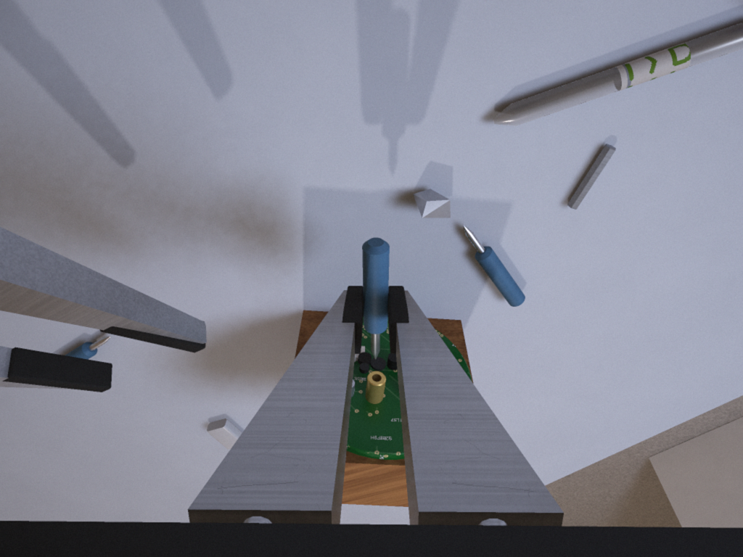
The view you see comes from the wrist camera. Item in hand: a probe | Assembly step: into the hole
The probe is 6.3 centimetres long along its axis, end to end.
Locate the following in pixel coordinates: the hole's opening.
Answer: [376, 377]
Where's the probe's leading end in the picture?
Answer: [375, 358]
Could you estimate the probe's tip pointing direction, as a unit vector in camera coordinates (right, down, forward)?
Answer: [0.00, 0.77, 0.64]
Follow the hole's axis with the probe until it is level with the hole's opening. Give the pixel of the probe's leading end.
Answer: [372, 380]
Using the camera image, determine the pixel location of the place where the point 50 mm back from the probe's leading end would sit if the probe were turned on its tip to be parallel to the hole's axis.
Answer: [386, 270]
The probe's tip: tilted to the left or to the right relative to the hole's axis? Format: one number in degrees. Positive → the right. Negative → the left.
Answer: 4.6
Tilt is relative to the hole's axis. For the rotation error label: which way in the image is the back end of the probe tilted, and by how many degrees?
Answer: Left, 4.6°
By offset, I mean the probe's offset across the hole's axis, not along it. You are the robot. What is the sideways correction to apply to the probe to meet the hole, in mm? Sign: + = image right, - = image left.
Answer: +2 mm
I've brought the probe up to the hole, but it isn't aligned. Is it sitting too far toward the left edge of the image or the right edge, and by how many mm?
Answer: The left edge, 2 mm
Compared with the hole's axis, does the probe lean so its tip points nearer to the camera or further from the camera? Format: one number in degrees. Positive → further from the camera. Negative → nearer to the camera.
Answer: 0.6
